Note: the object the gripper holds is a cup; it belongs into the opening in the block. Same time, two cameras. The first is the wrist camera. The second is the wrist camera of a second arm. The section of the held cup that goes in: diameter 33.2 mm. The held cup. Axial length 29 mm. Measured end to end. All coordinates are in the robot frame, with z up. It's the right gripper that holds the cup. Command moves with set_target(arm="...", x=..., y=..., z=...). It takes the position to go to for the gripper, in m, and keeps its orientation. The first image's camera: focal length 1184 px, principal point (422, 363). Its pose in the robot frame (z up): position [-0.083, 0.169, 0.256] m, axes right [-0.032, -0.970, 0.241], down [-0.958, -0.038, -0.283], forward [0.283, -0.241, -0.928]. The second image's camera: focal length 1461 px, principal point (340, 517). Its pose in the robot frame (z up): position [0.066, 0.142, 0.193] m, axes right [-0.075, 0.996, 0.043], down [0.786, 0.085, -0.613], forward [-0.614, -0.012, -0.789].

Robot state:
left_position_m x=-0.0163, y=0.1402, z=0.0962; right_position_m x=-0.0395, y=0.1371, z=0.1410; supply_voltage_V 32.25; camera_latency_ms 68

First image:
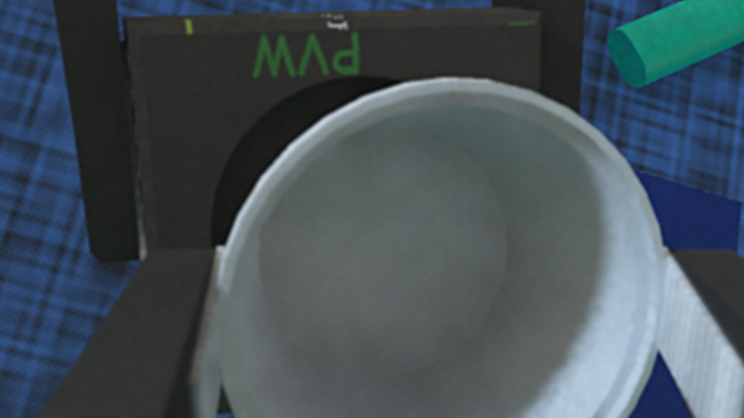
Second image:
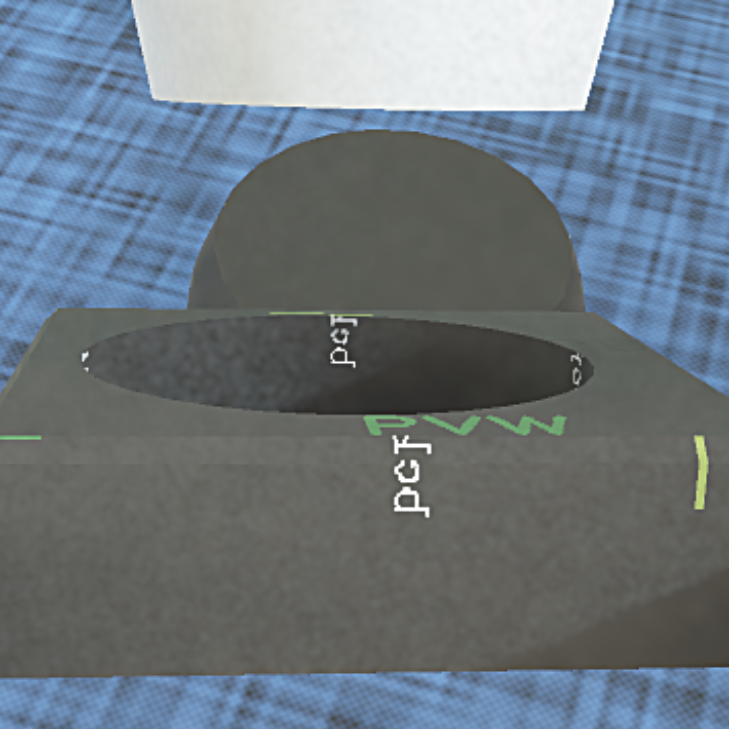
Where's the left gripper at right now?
x=-0.0163, y=0.1402, z=0.0962
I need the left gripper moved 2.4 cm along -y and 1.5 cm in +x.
set_target(arm="left", x=-0.0013, y=0.1162, z=0.0962)
